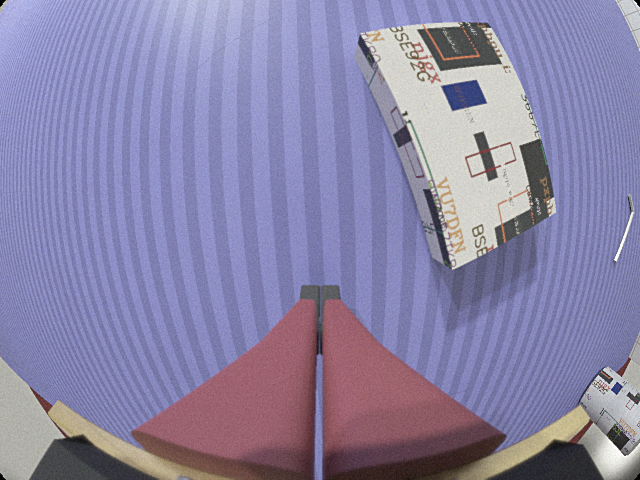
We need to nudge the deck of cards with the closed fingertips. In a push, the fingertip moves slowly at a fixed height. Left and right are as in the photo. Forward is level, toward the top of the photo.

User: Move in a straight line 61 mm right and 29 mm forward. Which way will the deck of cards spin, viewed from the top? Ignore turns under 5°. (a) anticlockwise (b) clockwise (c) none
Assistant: a

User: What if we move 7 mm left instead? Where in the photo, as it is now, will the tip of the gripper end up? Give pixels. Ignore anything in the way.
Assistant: [302, 296]

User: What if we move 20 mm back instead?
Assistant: [320, 339]
